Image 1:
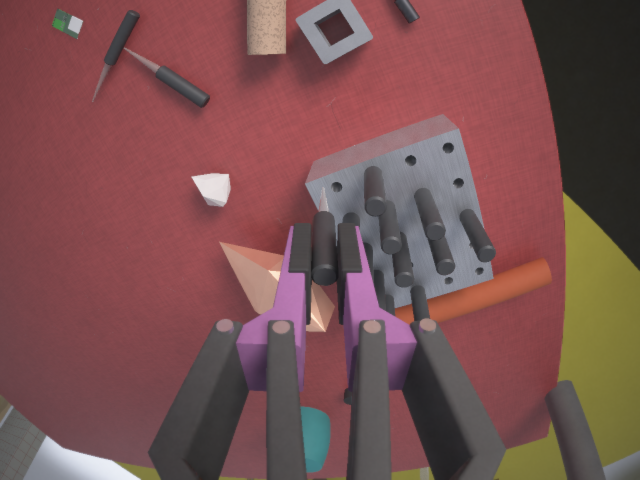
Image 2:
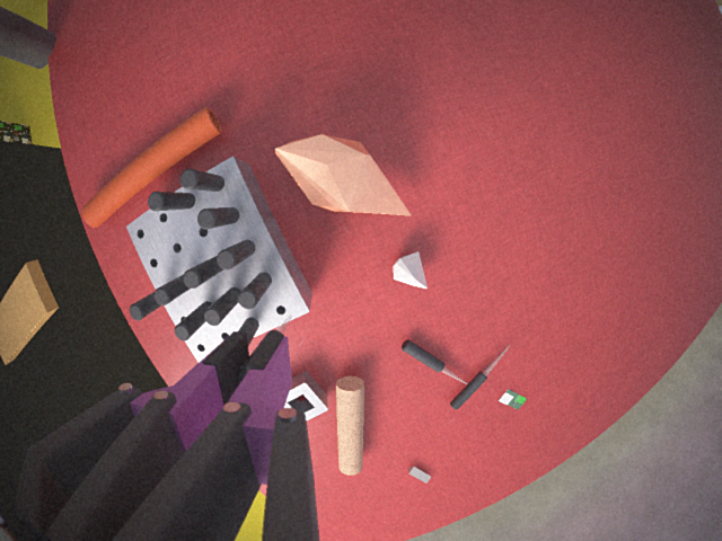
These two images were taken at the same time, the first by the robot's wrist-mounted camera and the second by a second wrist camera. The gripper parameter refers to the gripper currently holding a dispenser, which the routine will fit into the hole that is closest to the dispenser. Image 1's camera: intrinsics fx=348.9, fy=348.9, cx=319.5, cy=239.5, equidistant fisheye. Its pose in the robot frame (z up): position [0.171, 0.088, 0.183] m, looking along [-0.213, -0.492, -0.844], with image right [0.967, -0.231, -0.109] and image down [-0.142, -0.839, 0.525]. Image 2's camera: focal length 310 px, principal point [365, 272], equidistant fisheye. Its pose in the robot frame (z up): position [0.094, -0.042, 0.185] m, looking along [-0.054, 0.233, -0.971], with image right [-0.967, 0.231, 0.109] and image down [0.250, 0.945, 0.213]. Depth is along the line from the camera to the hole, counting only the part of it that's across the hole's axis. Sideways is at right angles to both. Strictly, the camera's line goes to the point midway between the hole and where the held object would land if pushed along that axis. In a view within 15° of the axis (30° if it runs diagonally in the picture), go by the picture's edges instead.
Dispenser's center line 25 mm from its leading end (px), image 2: [281, 330]
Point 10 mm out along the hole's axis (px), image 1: [335, 194]
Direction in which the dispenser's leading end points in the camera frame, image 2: [0.00, -0.20, 0.98]
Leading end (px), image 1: [323, 187]
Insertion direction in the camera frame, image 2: [-0.11, -0.21, 0.97]
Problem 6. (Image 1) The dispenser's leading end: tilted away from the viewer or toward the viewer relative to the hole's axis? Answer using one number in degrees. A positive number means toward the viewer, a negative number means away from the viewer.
0
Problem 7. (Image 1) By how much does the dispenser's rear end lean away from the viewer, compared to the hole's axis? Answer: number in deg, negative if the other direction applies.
0
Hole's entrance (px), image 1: [336, 187]
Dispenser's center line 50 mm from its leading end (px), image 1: [324, 235]
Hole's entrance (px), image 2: [281, 310]
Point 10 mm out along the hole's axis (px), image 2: [278, 315]
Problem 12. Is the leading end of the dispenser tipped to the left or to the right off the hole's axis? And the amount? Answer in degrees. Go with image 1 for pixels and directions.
Left, 6°
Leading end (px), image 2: [291, 315]
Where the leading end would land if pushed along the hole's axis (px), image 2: [292, 312]
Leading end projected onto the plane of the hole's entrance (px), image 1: [324, 184]
